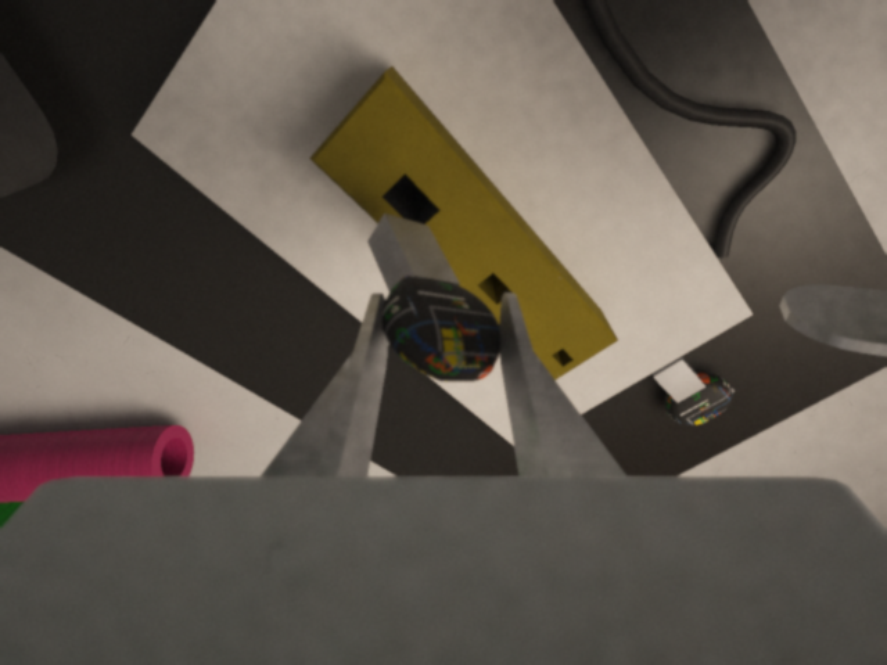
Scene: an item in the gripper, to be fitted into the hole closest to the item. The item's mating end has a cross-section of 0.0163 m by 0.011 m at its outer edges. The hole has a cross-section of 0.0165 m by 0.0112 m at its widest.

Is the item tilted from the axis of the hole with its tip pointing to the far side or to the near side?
near side
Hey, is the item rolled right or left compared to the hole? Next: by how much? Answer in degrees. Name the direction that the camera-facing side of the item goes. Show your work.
Across its tip, its midline runs from [389, 244] to [406, 219]
Matched to the hole, that would run from [386, 243] to [409, 220]
So it's rolled about 15° left
Answer: left, 15 degrees
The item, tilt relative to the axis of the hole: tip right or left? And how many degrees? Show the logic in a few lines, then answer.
Tip at [397, 232]
50 mm back along its center line: [462, 366]
If it were straight, that would be at [378, 321]
The difference has a component of 97.2 px right
At about 4.3 px/mm, that's 97.2 / 4.3 = 22.6 mm
Its rear end leans asin(22.6 / 50) = 27° that way, so its tip points left
Answer: left, 27 degrees
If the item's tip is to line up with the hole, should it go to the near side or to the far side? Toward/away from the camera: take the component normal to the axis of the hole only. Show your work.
Tip at [397, 232], hole at [411, 203]
Gap along the axis ≈ 16.4 mm
Pushed straight in, it lands at [401, 213]
Its miss has a component of 12.0 px to the far side
Scale that way ≈ 2.92 px/mm
Offset = 12.0 / 2.92 = 4.1 mm
Answer: near side
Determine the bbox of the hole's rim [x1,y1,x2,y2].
[381, 173, 440, 232]
